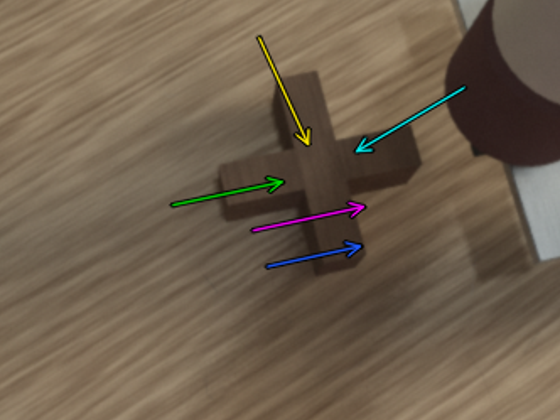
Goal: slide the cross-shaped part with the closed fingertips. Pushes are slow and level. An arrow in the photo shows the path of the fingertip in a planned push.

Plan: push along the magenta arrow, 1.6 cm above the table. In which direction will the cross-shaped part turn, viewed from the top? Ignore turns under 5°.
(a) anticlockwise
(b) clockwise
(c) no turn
a
